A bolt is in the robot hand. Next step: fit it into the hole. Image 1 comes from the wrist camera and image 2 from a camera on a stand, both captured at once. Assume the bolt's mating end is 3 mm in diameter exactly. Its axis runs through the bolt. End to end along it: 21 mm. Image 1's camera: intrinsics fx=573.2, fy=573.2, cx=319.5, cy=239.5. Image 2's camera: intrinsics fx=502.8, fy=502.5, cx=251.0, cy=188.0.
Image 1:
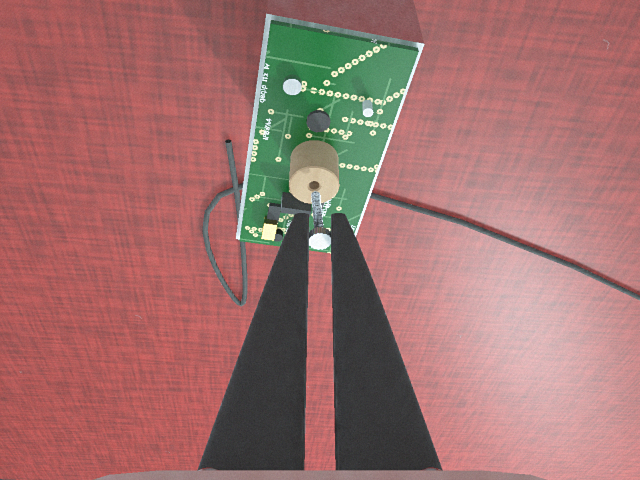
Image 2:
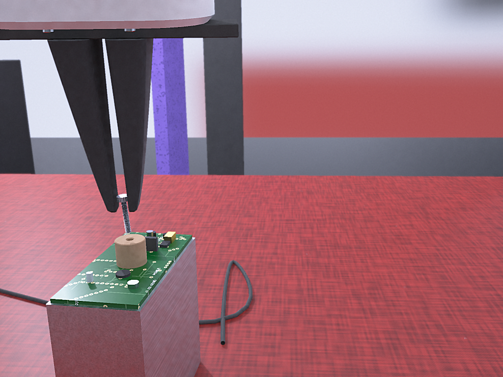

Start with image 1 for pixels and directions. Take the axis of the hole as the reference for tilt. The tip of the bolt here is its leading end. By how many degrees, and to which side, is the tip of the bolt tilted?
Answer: 4° to the left
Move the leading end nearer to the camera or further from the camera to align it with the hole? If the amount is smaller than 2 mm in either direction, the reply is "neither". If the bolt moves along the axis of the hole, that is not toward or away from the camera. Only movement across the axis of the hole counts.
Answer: neither
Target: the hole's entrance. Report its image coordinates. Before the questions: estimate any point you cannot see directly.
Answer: (314, 186)
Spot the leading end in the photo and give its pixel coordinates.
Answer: (315, 194)
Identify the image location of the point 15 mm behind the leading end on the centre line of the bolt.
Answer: (318, 227)
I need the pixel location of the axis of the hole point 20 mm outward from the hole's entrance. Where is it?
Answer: (313, 229)
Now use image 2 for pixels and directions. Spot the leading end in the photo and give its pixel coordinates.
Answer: (128, 232)
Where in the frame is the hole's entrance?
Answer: (130, 239)
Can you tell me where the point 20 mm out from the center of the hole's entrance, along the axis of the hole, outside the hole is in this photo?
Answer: (127, 204)
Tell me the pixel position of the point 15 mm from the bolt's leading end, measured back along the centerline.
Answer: (124, 206)
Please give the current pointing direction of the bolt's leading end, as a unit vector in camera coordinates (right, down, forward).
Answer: [0.08, 0.96, 0.27]
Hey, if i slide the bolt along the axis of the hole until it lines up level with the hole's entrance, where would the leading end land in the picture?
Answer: (129, 239)
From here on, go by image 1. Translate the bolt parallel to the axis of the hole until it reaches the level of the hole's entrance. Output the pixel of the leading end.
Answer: (315, 186)
